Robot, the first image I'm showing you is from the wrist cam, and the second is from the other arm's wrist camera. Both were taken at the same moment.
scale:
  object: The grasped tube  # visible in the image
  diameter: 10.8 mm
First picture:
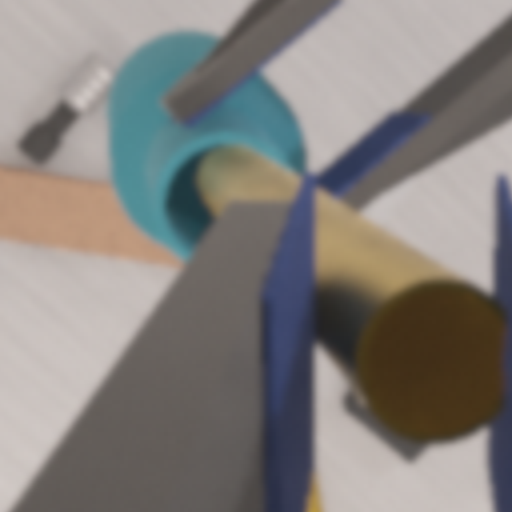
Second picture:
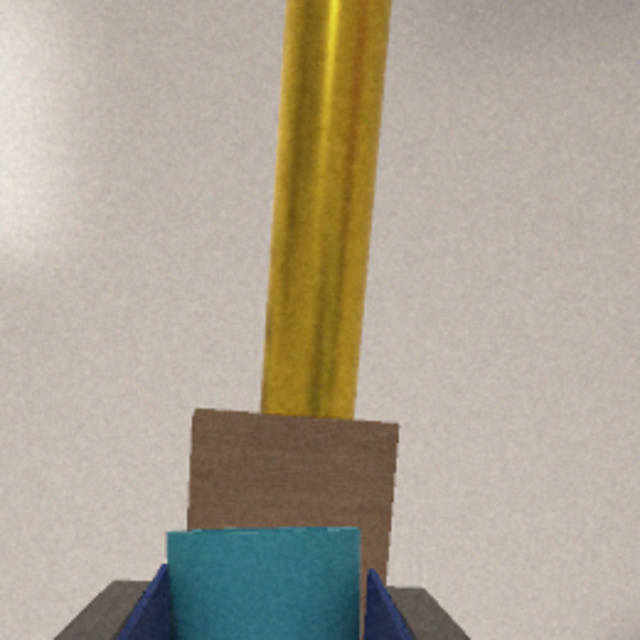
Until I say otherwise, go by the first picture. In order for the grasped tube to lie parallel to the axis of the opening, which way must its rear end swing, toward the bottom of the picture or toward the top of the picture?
down
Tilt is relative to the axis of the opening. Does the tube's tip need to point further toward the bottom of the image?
No
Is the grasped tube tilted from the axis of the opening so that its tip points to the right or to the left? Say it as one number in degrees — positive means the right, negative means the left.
-1
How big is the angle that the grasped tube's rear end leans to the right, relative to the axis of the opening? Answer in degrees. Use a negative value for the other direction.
1
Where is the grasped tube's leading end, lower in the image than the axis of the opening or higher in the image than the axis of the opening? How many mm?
6.7 mm higher
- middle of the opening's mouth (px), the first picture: (226, 205)
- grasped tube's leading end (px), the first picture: (234, 179)
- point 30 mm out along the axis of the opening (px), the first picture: (245, 250)
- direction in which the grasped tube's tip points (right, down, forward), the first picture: [-0.20, -0.18, 0.96]
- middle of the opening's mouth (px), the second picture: (262, 529)
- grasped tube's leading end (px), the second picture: (306, 416)
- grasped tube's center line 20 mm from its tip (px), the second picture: (321, 223)
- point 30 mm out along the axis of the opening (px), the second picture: (258, 265)
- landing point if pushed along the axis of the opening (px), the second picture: (307, 529)
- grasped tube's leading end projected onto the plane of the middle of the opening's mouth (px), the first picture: (227, 163)
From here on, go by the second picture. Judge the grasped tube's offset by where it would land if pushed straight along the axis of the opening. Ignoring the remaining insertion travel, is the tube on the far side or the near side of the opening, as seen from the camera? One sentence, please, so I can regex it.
It is on the near side.
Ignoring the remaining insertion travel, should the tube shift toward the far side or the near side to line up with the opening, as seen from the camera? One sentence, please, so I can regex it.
It should shift toward the far side.
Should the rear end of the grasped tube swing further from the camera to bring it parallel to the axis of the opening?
yes
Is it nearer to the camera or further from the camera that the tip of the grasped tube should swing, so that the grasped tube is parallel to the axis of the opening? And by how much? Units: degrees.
4 degrees nearer
